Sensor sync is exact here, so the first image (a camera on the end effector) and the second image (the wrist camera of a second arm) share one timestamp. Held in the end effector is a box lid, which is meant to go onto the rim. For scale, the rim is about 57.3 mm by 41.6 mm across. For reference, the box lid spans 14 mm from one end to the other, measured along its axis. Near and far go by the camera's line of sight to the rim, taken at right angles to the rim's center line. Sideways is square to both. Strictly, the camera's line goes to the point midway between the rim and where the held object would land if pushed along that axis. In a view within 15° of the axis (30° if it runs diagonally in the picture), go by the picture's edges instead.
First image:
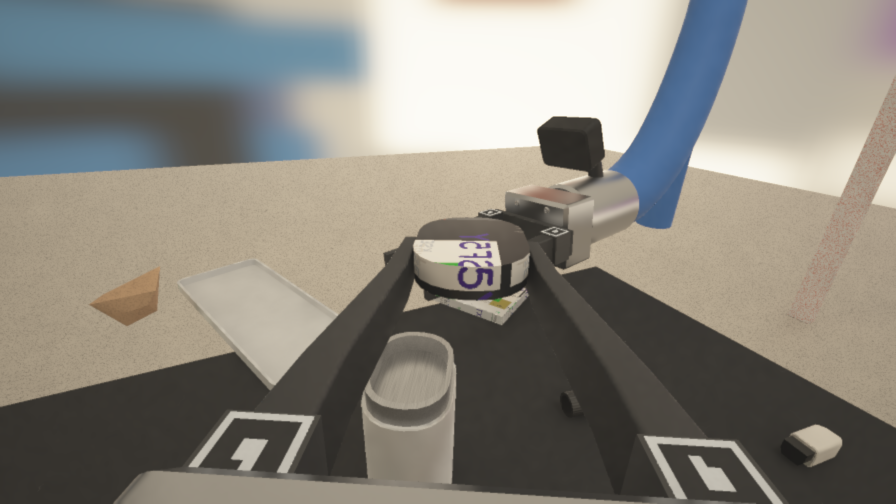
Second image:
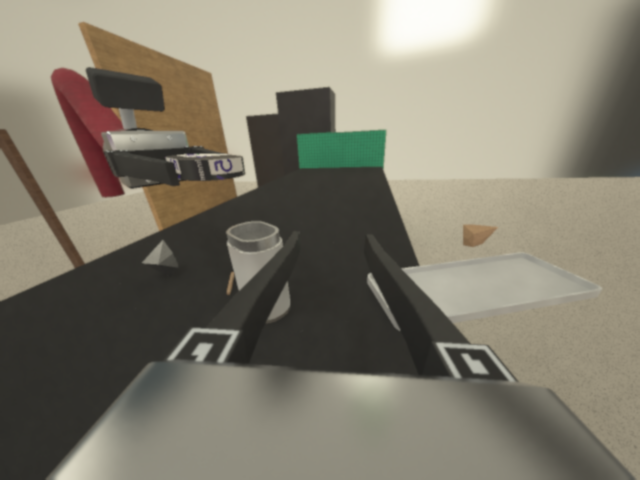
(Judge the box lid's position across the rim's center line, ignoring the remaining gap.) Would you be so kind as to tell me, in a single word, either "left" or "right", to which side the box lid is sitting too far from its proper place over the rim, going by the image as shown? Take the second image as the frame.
left
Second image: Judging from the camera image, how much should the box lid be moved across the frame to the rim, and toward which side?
25.5 mm toward the right
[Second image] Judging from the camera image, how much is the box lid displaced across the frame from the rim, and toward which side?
25.5 mm toward the left
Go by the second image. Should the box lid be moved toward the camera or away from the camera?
away from the camera
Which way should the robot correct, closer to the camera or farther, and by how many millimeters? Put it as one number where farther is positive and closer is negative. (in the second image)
+10.3 mm
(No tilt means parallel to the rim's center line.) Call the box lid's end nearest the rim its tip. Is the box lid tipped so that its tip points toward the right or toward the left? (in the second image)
Its tip points toward the left.
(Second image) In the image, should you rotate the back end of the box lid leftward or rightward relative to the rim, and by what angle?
Leftward, 2°
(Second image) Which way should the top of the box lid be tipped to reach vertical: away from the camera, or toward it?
away
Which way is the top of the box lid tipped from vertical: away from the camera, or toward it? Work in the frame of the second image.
toward
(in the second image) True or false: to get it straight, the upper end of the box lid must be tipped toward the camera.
False
